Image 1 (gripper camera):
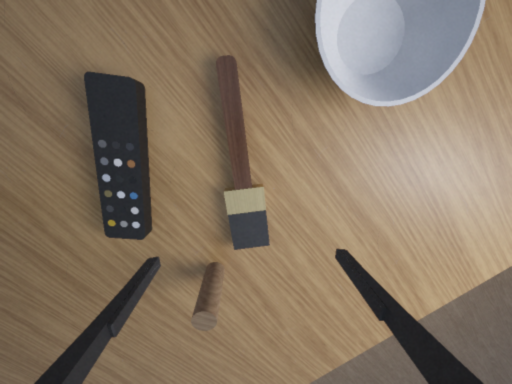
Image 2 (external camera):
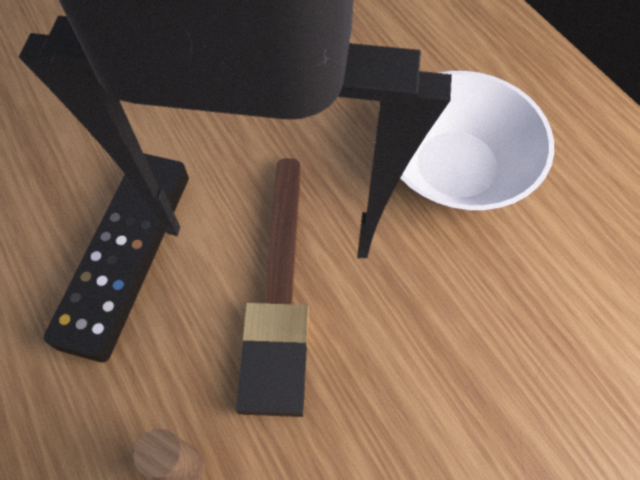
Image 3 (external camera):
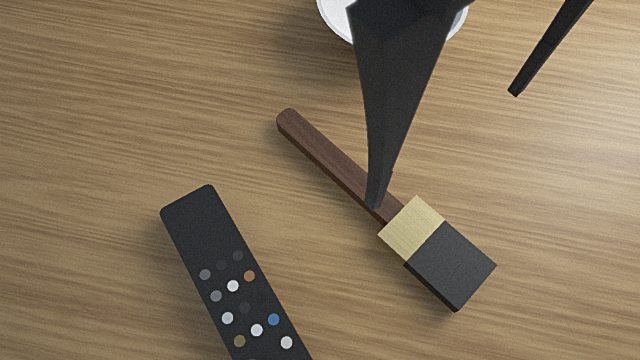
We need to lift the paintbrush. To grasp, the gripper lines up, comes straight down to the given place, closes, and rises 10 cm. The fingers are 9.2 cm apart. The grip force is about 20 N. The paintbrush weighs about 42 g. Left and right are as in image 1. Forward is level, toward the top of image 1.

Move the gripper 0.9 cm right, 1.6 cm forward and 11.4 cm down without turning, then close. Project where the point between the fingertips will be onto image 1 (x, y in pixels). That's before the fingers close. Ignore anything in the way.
[256, 177]

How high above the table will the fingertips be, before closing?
0.4 cm

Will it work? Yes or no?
Yes

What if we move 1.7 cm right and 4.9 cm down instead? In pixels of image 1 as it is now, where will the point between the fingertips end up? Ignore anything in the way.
[270, 217]

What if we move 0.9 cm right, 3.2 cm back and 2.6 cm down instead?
[262, 272]

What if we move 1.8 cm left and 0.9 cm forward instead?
[213, 243]

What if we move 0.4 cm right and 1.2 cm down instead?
[256, 243]
